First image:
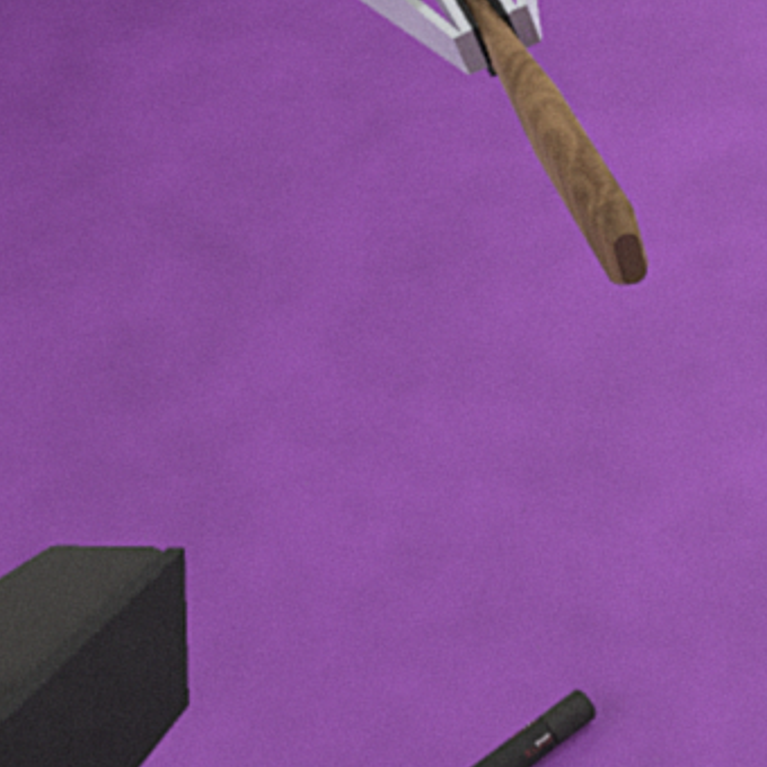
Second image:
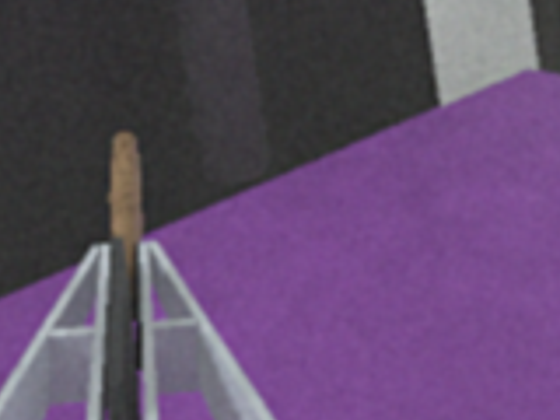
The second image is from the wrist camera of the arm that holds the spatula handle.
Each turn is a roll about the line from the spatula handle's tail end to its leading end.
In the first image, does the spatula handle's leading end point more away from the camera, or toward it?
toward
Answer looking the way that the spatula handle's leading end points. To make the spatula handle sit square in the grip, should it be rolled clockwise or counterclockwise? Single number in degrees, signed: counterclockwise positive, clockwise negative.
-4
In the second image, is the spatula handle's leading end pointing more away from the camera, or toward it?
away
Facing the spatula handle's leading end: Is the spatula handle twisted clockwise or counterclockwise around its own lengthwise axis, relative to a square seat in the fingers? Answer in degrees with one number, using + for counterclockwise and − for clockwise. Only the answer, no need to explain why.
-4
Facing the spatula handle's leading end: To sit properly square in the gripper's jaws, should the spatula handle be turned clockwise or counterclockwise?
counterclockwise
